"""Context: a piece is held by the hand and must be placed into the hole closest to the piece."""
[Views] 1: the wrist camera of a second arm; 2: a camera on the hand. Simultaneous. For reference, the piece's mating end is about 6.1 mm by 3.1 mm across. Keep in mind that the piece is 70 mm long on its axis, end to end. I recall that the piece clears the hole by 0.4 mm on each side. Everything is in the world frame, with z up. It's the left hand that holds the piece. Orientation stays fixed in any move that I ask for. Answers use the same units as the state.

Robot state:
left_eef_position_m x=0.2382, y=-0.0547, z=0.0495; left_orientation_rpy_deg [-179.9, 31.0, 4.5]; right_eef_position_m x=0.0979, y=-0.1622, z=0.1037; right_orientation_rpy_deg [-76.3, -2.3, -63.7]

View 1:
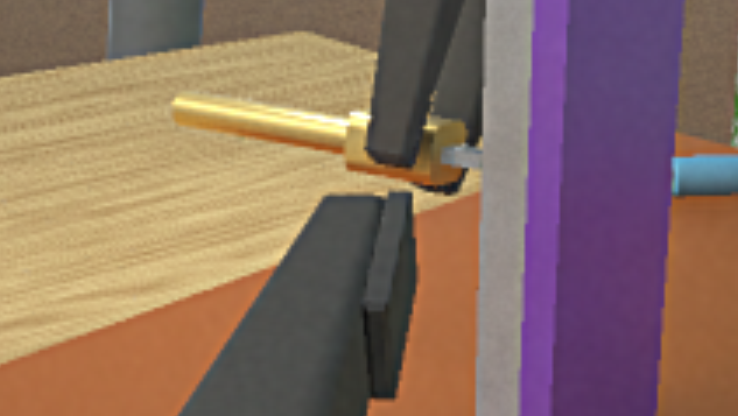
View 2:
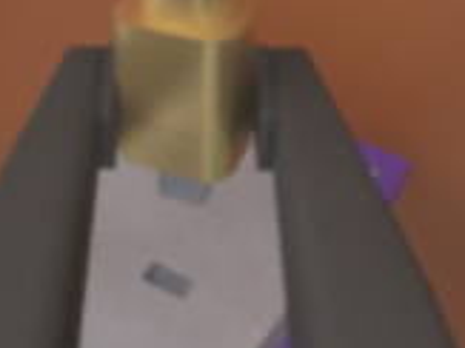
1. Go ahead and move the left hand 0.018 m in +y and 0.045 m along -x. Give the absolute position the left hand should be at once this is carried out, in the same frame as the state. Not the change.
x=0.1932, y=-0.0367, z=0.0495
